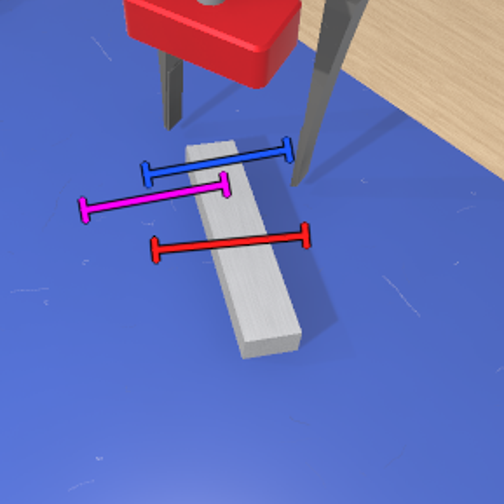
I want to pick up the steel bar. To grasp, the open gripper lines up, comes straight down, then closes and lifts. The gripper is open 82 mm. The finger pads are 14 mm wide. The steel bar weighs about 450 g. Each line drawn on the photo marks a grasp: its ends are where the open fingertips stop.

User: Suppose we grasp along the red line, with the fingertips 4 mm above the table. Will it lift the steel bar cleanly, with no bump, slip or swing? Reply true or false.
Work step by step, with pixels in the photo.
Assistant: Open fingertips: [155, 250] and [305, 235]
Way in: clear.
The fingers overlap it by 11 mm from their tips.
Width at the pads: 28 mm
Once gripped, the pads press on it head-on.
Weight: about 450 g
Center of mass: [237, 240], 2 mm horizontally from the middle of where it's gripped
The pads can hold that.
Answer: true
